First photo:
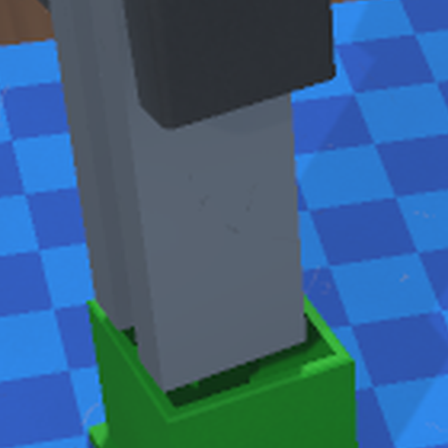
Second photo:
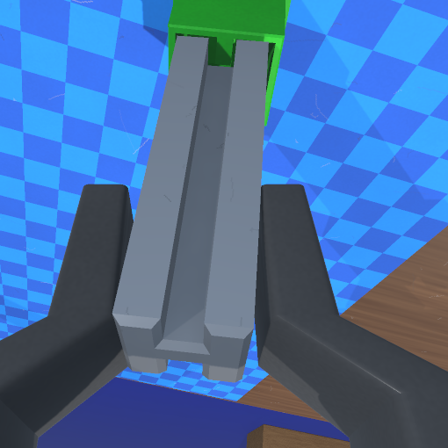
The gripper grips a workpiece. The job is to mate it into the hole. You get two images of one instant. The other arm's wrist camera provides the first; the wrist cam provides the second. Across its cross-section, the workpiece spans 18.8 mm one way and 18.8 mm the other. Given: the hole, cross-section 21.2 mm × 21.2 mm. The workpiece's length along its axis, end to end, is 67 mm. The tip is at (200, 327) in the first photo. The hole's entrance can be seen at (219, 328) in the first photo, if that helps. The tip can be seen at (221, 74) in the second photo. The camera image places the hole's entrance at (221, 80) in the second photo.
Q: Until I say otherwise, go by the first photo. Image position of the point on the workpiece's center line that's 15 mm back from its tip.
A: (190, 226)

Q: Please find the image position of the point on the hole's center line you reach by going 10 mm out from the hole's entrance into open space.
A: (212, 262)

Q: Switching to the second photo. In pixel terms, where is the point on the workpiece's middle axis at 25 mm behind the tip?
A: (210, 154)

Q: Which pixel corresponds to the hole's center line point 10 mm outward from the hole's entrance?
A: (217, 109)

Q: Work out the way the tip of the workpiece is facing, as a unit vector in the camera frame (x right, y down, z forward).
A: [0.12, -0.82, 0.57]

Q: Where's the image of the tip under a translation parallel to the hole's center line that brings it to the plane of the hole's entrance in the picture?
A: (221, 71)

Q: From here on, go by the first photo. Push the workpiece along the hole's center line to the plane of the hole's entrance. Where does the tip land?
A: (201, 334)

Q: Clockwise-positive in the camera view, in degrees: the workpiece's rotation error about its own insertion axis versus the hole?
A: -2°

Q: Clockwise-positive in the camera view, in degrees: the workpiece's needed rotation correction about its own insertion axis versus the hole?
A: 2°

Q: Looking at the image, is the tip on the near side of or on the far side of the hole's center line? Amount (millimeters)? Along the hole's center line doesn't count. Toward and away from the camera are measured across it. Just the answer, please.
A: 1 mm to the near side

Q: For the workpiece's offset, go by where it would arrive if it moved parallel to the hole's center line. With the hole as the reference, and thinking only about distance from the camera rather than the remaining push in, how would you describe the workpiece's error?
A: Closer to the camera than the target

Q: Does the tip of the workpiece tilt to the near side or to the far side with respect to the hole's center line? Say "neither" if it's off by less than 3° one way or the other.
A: neither

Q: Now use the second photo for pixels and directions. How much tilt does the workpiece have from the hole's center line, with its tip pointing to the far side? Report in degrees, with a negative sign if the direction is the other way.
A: 0
